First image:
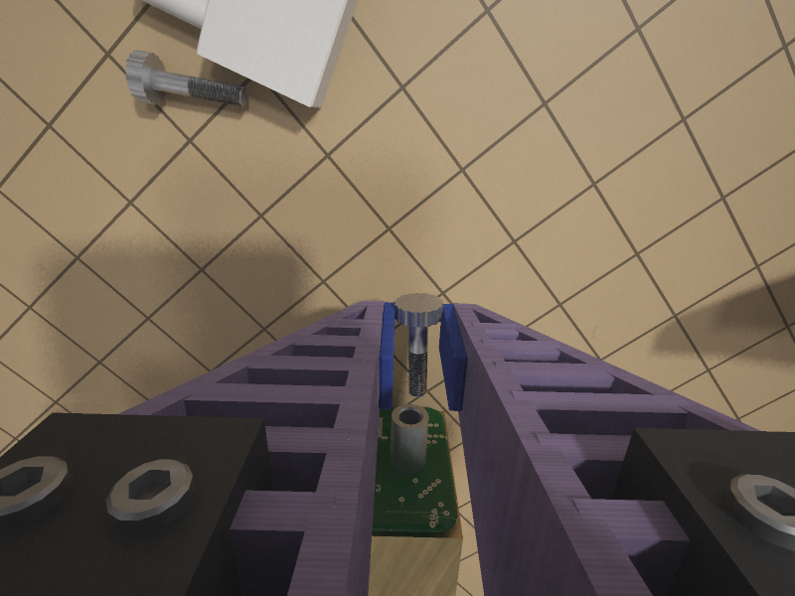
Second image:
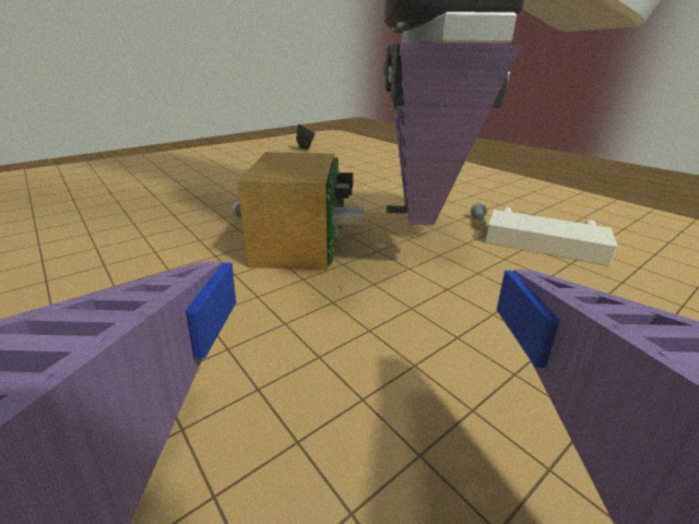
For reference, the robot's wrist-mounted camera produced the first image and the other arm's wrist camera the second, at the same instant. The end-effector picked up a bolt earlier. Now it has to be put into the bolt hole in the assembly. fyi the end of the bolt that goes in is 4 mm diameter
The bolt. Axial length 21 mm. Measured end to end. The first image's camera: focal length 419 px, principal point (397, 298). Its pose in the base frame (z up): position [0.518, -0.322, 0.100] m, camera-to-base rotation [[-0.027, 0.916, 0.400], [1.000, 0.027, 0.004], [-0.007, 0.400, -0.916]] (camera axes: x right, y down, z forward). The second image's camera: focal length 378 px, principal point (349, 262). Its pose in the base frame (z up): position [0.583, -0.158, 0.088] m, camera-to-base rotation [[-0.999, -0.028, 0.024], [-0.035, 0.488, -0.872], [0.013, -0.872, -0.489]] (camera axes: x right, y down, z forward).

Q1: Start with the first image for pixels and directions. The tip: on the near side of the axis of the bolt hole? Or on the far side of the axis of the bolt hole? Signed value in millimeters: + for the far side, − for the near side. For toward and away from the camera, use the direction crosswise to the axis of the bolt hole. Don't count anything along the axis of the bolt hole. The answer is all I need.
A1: -4
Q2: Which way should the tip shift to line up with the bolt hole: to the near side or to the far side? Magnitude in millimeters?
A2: Far side, 4 mm
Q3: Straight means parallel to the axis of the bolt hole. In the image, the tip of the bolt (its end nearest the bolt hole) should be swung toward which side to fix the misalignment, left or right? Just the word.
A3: left
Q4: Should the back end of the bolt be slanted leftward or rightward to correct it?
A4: It should be slanted rightward.
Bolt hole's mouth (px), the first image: (410, 415)
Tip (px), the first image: (417, 392)
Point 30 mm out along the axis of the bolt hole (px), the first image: (415, 297)
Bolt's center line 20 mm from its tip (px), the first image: (418, 307)
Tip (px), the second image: (385, 209)
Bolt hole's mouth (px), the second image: (363, 217)
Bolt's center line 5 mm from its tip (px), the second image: (397, 209)
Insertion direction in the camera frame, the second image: [-1.00, -0.03, 0.02]
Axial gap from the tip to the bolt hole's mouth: 10 mm
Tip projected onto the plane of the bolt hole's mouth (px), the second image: (363, 208)
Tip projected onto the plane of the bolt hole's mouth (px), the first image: (415, 429)
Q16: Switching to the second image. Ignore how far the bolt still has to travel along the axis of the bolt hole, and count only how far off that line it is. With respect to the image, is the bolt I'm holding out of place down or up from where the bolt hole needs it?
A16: up
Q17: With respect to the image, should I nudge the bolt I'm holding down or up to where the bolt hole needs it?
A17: down
